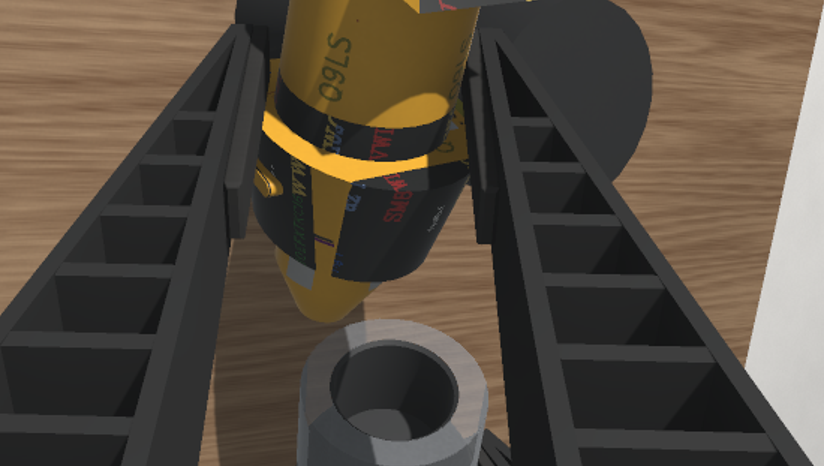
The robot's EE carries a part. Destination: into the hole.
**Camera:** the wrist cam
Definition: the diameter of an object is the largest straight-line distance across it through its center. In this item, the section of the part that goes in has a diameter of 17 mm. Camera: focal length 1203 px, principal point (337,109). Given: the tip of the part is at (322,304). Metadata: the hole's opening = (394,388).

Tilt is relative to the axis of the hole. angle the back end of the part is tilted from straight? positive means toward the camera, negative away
-5°
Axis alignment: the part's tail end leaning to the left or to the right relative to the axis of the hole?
right
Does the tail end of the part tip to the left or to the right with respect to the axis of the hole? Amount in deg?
right, 6°
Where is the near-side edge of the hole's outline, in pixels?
(391,437)
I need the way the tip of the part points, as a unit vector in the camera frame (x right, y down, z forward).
[-0.16, 0.84, 0.52]
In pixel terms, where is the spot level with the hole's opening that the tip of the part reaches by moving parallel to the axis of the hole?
(317,382)
